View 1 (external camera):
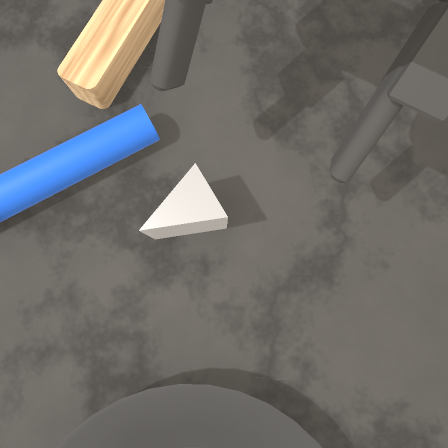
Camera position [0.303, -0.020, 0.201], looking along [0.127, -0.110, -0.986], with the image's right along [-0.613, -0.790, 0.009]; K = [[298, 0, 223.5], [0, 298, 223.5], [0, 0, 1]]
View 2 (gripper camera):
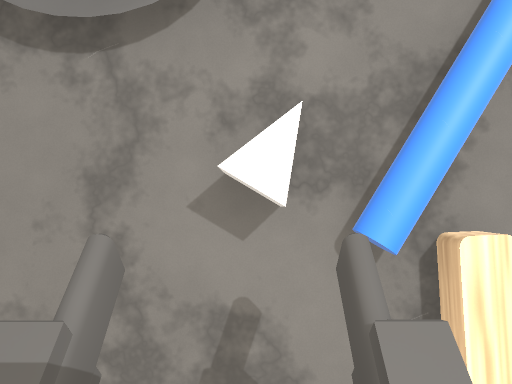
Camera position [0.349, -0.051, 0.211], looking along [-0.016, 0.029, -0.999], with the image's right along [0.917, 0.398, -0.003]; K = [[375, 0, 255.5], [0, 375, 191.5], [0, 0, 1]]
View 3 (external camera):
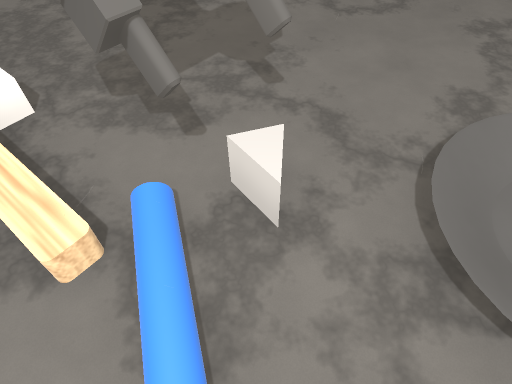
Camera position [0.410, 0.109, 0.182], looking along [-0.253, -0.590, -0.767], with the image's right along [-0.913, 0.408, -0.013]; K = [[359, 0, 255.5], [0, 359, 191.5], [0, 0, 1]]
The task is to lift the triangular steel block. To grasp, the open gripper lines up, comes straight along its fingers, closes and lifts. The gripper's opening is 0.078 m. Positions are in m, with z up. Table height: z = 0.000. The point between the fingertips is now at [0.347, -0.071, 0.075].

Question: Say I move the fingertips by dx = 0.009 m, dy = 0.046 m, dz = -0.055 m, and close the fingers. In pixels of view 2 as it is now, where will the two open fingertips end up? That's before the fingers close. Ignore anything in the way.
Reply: [212, 162] and [365, 162]

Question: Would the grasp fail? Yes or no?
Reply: No
